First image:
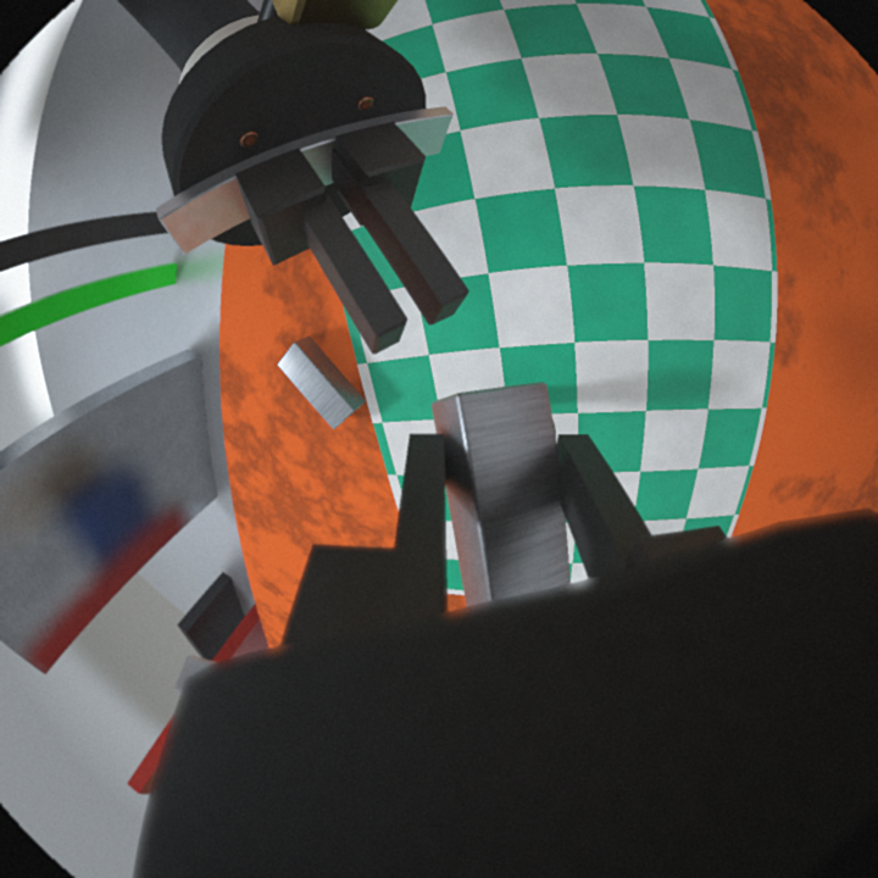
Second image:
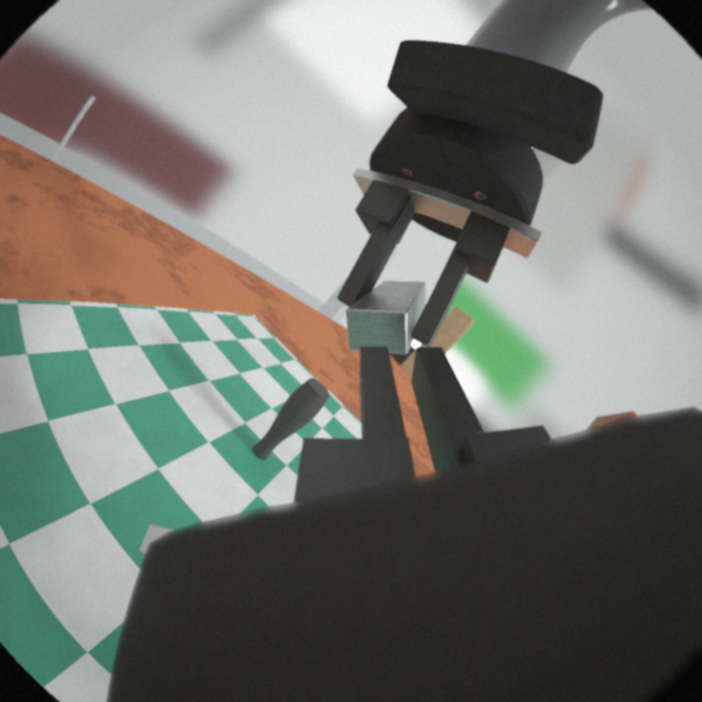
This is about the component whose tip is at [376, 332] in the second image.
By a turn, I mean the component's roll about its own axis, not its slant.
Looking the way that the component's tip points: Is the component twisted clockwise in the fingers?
Yes
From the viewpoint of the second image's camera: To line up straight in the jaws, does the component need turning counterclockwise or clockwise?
Clockwise
